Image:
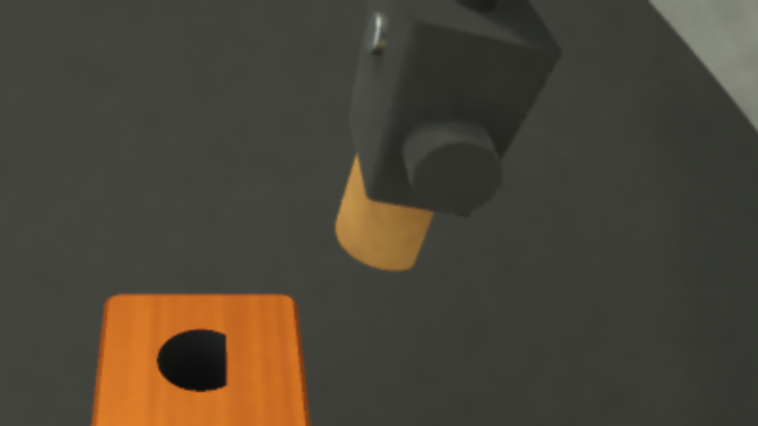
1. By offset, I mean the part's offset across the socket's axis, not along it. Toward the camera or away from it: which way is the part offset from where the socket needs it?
Away
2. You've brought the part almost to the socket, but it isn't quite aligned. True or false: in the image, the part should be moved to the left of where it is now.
True
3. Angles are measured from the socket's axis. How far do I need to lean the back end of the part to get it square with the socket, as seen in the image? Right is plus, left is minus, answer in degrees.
-7°
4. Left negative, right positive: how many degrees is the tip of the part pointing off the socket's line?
-7°
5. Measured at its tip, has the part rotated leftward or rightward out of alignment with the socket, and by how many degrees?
Leftward, 7°
